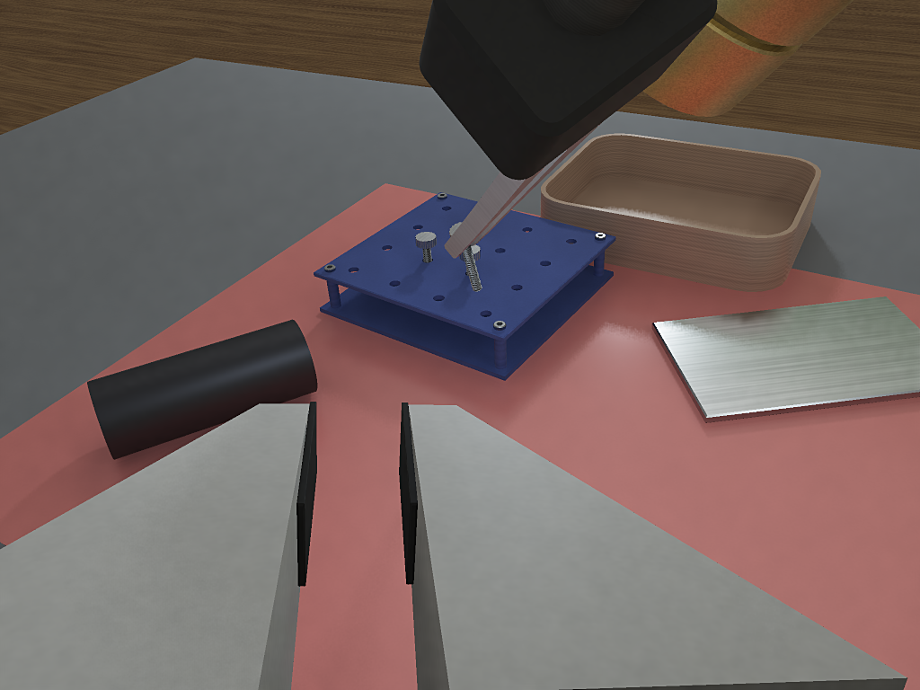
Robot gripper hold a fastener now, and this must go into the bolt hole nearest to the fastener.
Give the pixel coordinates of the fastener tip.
(477, 288)
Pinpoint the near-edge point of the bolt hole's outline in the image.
(486, 317)
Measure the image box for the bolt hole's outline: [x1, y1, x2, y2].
[480, 310, 491, 317]
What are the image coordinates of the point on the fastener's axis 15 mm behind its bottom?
(470, 261)
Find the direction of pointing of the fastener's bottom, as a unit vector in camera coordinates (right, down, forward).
[0.21, 0.65, 0.73]
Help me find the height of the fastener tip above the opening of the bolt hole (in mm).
12.1
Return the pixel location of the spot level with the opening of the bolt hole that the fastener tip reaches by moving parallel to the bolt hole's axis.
(478, 313)
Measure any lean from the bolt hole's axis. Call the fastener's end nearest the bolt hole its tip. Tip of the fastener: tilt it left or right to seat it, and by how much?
Left by 9°
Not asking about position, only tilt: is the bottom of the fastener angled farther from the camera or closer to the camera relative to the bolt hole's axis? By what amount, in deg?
13° farther
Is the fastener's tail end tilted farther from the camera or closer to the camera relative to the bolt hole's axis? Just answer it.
closer
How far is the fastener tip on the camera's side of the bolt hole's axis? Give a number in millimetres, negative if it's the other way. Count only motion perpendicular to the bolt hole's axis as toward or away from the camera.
-0.3
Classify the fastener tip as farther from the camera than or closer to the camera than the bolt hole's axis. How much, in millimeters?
0.3 mm farther
